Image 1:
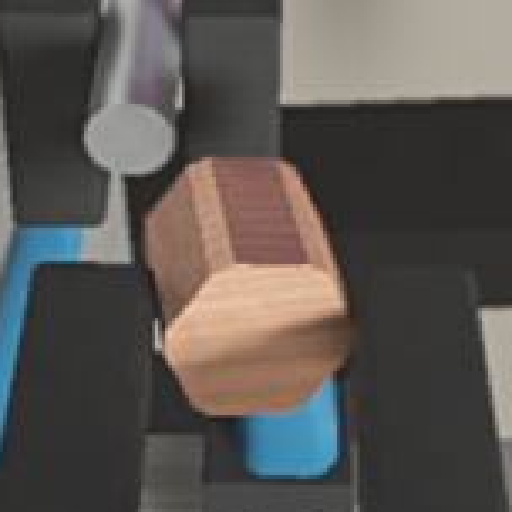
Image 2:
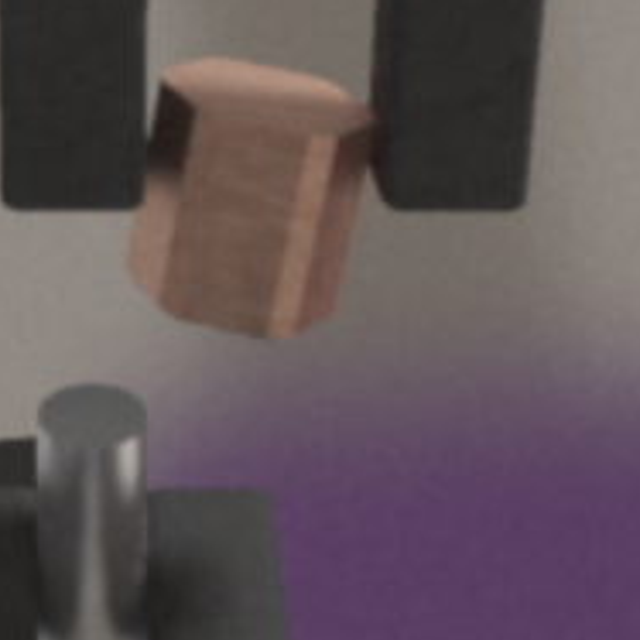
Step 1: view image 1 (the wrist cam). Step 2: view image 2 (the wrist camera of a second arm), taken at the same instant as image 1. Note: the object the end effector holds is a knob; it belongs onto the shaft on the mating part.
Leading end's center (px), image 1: [231, 226]
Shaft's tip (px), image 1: [129, 139]
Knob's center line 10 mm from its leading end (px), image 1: [251, 305]
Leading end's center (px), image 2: [227, 290]
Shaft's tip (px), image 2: [92, 415]
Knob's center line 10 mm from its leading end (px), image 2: [256, 153]
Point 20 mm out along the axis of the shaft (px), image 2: [92, 157]
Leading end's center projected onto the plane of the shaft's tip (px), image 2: [223, 419]
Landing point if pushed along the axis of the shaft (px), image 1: [234, 145]
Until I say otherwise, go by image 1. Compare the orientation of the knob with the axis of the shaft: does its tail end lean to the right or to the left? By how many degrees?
10° right
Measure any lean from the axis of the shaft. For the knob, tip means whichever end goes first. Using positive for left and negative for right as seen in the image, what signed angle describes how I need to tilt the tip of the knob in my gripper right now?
-10°
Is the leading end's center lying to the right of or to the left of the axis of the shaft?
Right
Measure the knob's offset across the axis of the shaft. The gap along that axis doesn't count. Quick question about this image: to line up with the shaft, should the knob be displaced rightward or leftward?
It should be displaced leftward.
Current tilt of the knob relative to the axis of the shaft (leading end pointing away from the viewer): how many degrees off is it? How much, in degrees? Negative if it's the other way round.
+7
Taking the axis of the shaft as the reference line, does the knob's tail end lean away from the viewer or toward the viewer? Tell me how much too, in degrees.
7° toward
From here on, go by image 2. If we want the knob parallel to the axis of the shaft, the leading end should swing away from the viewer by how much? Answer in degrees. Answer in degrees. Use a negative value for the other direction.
+6
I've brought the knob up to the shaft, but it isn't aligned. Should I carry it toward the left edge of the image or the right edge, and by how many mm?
The left edge, 9.2 mm
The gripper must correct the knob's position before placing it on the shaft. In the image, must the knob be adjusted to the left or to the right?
To the left
